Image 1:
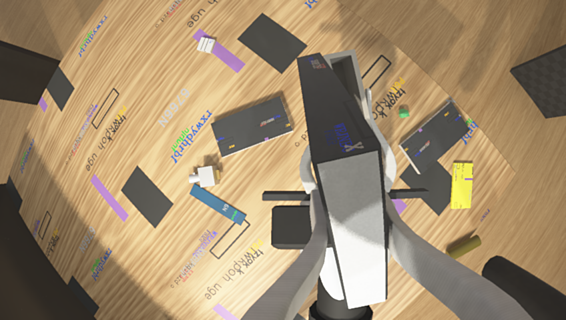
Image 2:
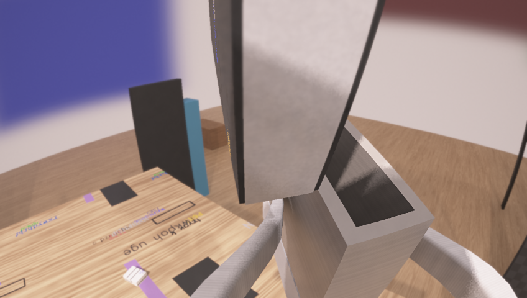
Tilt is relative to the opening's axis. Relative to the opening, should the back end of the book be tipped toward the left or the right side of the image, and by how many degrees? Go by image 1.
Toward the left side, 2 degrees

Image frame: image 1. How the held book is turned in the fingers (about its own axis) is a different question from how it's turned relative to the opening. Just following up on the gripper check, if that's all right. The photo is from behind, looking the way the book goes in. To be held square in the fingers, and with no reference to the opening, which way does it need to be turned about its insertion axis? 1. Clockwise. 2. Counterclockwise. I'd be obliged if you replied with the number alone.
1

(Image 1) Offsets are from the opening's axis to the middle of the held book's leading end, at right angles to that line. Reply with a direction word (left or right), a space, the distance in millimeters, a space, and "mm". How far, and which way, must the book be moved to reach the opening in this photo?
right 22.7 mm

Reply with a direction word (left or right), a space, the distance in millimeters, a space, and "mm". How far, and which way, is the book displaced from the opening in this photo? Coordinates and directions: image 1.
left 22.7 mm

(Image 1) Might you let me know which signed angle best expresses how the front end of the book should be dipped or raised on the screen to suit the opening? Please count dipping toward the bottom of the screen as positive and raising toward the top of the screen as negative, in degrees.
+17°

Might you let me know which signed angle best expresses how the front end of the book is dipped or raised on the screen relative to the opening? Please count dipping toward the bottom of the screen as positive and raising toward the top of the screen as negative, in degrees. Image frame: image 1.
-17°

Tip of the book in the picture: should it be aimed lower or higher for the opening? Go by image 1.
lower
